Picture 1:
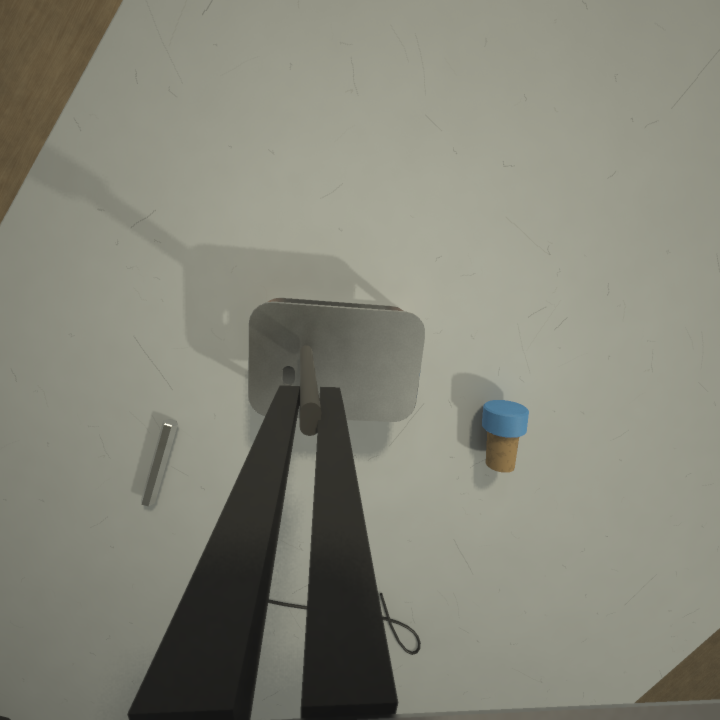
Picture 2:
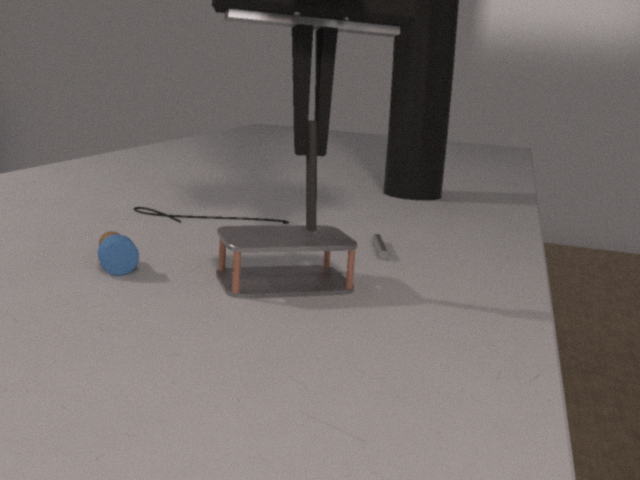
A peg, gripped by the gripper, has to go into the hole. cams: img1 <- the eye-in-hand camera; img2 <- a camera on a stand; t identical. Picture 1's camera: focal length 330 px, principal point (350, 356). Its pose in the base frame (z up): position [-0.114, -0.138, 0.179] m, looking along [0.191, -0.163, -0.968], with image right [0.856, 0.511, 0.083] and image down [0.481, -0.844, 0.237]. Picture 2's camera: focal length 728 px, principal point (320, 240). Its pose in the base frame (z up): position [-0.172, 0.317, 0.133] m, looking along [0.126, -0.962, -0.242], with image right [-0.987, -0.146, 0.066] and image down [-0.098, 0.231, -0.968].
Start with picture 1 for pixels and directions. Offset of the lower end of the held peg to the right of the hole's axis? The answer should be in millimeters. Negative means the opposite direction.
5.9
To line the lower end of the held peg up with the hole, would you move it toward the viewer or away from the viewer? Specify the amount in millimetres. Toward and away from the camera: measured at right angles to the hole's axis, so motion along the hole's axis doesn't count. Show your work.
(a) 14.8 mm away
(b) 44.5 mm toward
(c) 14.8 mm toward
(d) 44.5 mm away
Picture 1: tip at (306, 355), hole at (288, 376)
Picture 2: tip at (311, 229), hole at (317, 232)
Let g be the gap along the axis, d the offset away from picture 1's camera, and s the offset to the right in picture 1
s ≈ 5.9 mm
In picture 1 it looks -12.6 mm out along the axis: 0.31 g + 0.95 d - 0.05 s = -12.6
In picture 2 it looks 1.8 mm out along the axis: 0.97 g + 0.23 d - 0.03 s = 1.8
Solving: g = 5.5 mm, d = -14.8 mm
=> a
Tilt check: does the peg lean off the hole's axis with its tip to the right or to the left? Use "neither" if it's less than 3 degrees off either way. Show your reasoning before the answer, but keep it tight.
Tip at (306, 355)
50 mm back along its center line: (308, 388)
If it were straight, that would be at (299, 387)
The difference has a component of 8.7 px to the right
At about 2.81 px/mm, that's 8.7 / 2.81 = 3.1 mm
Its back end leans asin(3.1 / 50) = 4° that way, so its tip points to the left
=> left
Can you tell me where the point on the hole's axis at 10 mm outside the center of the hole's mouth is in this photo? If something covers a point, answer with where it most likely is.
(286, 382)
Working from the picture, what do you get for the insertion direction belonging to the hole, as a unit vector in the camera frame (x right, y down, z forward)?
[-0.08, -0.24, 0.97]
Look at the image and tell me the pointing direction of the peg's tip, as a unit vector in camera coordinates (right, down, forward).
[-0.14, -0.24, 0.96]
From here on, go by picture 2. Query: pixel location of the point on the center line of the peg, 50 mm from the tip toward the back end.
(311, 159)
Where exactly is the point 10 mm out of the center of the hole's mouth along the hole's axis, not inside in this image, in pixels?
(318, 219)
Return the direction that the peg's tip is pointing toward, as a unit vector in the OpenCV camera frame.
[0.00, 0.97, 0.26]
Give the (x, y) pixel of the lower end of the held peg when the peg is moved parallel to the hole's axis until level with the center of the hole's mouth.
(310, 237)
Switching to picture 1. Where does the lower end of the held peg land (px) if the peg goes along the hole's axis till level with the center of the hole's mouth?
(306, 352)
